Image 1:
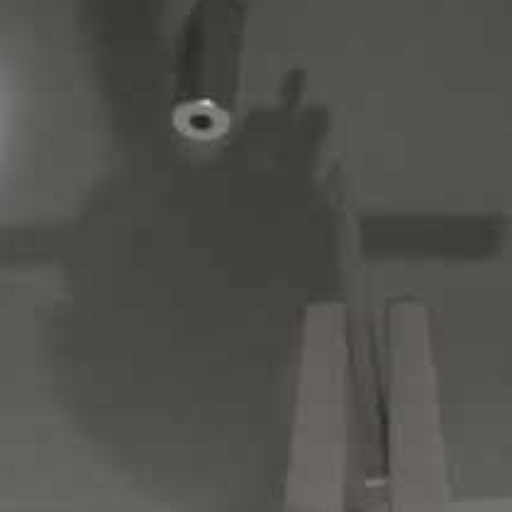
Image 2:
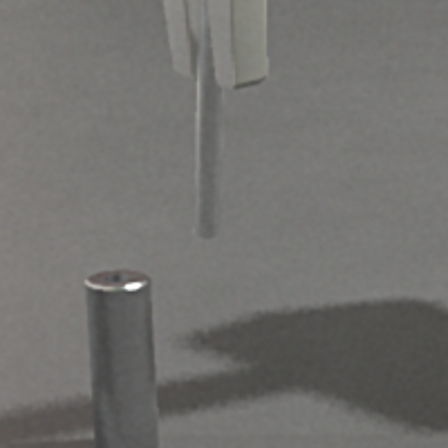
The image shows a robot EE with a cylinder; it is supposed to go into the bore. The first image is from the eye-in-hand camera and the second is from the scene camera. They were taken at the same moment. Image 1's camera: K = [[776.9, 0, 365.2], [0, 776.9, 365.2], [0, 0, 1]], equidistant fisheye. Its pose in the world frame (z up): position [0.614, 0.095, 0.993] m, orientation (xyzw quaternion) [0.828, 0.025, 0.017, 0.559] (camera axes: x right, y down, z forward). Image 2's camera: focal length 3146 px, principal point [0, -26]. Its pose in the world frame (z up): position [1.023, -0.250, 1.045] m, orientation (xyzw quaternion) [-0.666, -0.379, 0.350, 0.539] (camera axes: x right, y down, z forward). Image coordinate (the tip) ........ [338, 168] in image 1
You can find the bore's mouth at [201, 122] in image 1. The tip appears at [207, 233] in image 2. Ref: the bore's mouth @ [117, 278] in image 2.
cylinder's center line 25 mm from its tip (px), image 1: [356, 308]
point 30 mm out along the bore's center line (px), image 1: [180, 274]
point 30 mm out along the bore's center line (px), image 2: [108, 97]
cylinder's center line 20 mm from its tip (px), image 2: [209, 111]
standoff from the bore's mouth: 11.8 mm
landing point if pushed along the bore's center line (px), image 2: [210, 307]
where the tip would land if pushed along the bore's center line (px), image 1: [339, 112]
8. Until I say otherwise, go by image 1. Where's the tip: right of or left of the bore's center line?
right
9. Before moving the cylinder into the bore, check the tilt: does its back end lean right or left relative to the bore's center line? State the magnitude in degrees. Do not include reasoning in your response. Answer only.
7° right
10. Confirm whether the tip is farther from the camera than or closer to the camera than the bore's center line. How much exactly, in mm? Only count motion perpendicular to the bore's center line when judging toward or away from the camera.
5.4 mm closer
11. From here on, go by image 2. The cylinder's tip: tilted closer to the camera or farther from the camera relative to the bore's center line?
farther
